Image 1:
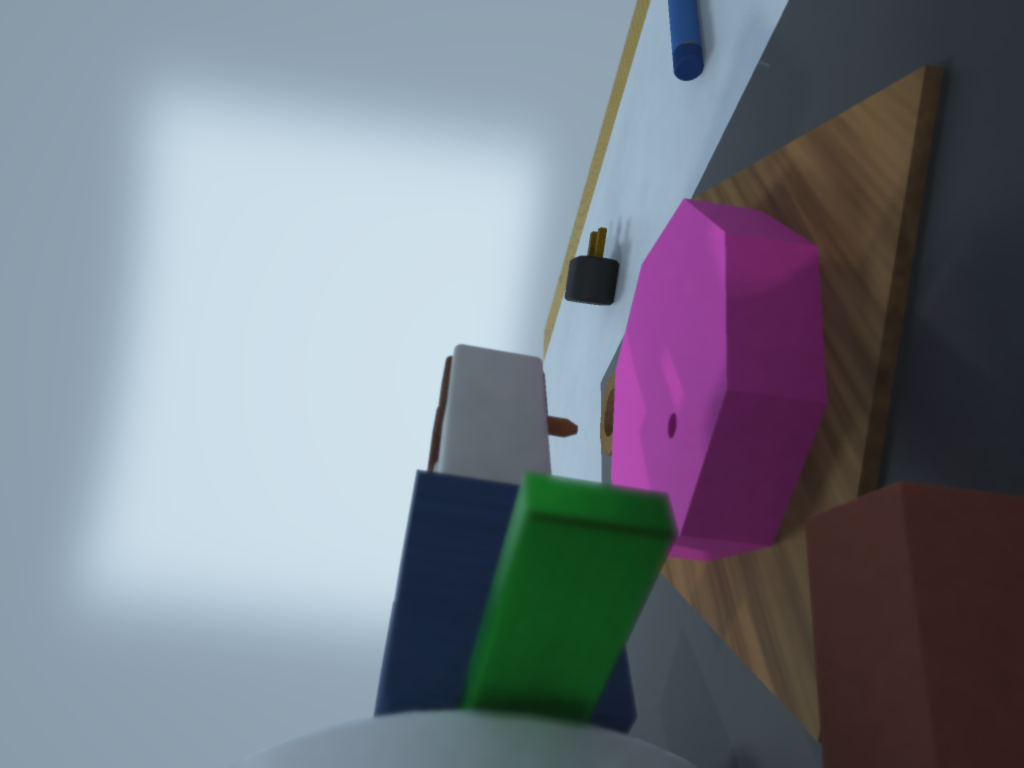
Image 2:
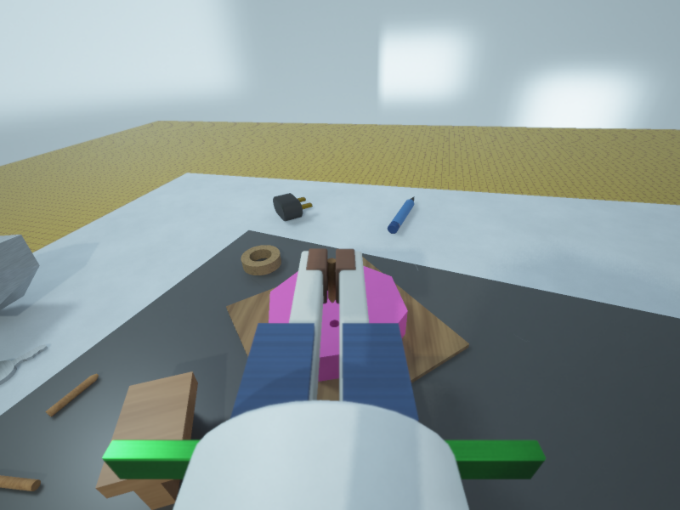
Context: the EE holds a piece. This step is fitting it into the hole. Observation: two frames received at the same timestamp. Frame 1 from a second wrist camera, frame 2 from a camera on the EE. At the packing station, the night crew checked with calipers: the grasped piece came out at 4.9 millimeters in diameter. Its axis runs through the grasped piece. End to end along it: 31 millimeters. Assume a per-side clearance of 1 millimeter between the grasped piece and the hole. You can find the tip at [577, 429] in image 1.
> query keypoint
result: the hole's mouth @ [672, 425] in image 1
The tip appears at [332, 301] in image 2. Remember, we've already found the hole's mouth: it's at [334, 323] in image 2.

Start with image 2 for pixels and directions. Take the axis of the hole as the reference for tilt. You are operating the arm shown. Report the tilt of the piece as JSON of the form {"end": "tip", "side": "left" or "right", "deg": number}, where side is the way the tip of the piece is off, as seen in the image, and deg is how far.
{"end": "tip", "side": "left", "deg": 2}
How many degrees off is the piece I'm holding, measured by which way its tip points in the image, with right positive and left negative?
-2°
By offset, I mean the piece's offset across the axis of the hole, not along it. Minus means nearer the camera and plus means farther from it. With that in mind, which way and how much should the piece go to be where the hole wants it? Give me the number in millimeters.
+7.6 mm
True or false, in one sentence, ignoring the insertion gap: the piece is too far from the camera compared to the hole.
False, it is not too far from the camera.
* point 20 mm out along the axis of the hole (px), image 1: [599, 416]
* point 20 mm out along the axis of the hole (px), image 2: [332, 301]
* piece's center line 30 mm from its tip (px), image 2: [331, 261]
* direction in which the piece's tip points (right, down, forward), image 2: [0.00, 0.83, 0.56]
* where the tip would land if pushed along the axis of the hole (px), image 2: [334, 331]
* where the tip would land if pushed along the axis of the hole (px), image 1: [677, 442]
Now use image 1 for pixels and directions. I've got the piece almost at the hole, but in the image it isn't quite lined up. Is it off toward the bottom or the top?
bottom
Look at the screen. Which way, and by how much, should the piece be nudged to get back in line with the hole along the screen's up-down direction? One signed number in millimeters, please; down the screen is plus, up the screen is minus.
-4.4 mm
